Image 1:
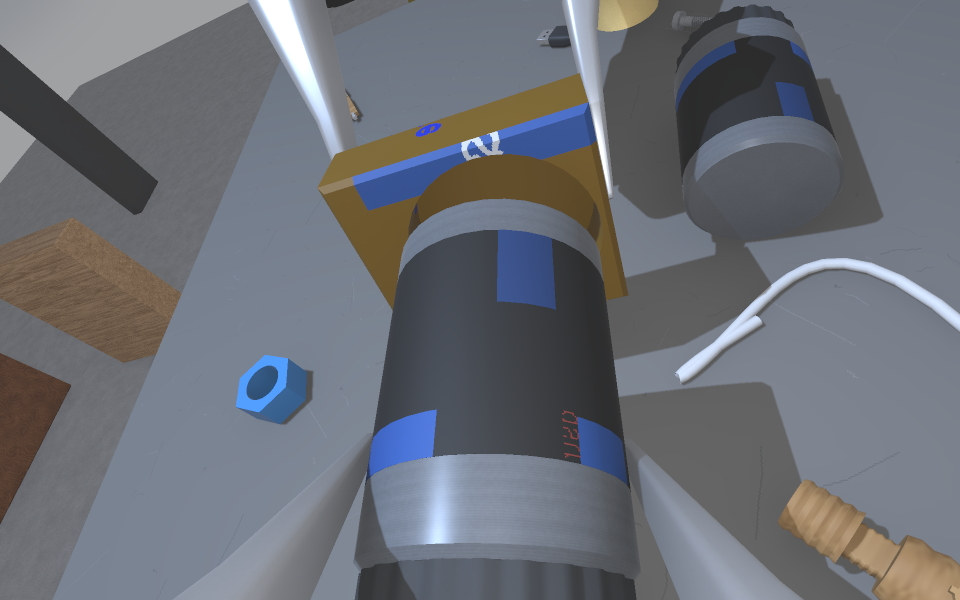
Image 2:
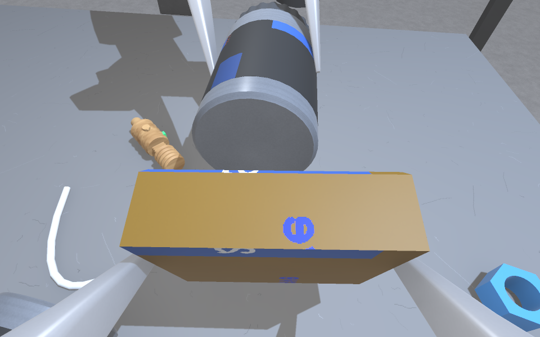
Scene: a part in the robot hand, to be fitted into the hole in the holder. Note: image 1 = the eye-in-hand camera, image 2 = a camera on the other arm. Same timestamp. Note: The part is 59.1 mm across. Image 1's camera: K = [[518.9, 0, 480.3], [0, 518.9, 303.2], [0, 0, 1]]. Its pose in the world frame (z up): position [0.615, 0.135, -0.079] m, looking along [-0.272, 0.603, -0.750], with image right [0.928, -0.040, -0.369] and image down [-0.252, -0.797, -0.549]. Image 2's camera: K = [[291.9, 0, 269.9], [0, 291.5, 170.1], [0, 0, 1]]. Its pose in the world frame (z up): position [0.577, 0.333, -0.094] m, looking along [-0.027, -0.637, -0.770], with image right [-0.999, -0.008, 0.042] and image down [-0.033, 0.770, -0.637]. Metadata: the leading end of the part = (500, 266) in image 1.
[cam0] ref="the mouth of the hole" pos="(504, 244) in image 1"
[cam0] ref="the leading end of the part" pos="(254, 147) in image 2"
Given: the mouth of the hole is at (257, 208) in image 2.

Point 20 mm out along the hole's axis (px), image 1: (504, 280)
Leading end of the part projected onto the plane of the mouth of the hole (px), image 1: (500, 219)
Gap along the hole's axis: 26.2 mm
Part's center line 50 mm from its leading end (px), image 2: (264, 86)
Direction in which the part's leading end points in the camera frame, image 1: [0.03, -0.82, 0.58]
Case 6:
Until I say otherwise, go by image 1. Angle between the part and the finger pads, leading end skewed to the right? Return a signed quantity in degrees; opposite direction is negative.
0
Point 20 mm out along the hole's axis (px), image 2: (258, 169)
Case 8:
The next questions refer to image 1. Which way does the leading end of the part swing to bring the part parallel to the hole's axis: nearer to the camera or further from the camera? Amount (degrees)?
Further, 13 degrees
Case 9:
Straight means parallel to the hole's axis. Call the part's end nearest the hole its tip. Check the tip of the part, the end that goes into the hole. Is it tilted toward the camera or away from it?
Toward the camera
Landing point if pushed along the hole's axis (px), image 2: (251, 200)
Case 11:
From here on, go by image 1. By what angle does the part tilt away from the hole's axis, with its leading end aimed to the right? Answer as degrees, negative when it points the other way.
0
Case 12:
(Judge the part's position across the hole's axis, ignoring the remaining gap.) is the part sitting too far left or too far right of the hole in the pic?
too far left
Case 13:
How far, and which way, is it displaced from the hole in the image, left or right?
1.4 mm left
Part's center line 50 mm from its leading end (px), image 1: (497, 424)
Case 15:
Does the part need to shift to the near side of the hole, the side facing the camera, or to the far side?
far
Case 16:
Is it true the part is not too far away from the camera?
Yes
